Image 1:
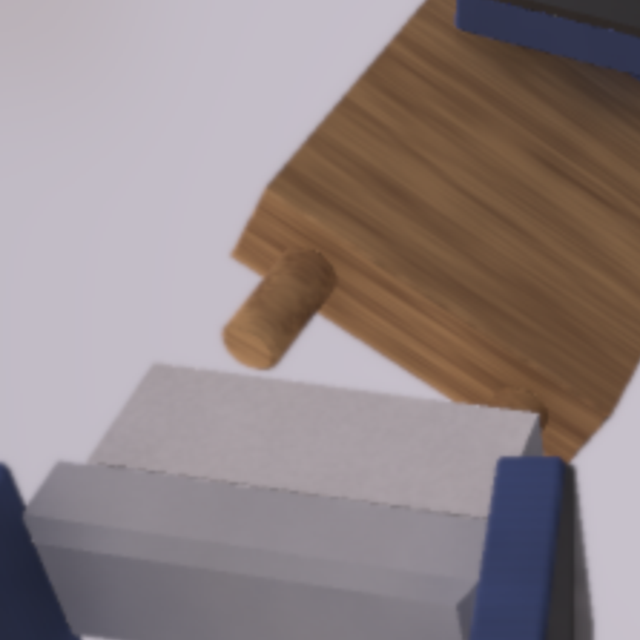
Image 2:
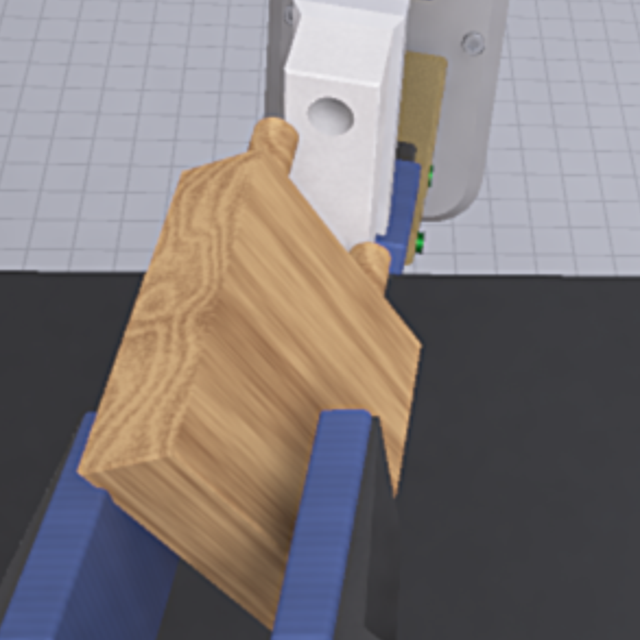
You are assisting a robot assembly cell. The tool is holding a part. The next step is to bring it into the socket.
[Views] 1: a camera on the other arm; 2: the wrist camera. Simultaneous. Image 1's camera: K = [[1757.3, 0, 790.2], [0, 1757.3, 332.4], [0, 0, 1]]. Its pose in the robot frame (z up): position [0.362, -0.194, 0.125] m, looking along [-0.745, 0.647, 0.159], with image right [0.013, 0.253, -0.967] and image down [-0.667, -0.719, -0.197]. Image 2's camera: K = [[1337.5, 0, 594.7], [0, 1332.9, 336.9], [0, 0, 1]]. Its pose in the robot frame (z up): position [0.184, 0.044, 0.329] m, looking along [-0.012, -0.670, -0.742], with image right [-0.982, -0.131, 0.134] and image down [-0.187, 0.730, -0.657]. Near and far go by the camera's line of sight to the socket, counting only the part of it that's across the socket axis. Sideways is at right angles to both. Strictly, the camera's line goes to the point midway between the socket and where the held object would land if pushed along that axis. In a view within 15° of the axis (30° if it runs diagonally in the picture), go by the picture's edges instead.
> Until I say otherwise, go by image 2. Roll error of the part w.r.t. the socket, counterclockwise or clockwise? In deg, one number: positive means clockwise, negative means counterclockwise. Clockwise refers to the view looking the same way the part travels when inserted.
-32
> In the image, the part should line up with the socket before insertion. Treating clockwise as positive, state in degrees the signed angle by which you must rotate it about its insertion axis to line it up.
+32°
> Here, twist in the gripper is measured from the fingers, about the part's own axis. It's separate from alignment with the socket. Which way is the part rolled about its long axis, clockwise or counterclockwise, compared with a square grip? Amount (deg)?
counterclockwise, 21°
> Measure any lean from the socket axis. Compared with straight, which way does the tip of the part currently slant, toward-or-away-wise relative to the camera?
Toward the camera
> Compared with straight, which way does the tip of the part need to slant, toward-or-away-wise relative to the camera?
Away from the camera
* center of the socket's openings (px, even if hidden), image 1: (355, 432)
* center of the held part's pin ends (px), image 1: (361, 422)
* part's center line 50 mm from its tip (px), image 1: (553, 139)
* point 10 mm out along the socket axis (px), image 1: (390, 365)
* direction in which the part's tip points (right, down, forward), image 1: [-0.29, 0.64, -0.71]
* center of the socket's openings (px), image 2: (327, 189)
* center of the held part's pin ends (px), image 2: (326, 195)
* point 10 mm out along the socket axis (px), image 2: (316, 232)
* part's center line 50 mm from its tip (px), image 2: (255, 481)
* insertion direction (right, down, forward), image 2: [0.01, -0.70, 0.71]
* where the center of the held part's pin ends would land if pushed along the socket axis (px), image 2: (327, 189)
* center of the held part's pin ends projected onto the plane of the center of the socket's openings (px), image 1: (355, 433)
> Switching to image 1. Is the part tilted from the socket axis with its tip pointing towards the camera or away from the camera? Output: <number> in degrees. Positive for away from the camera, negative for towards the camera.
4
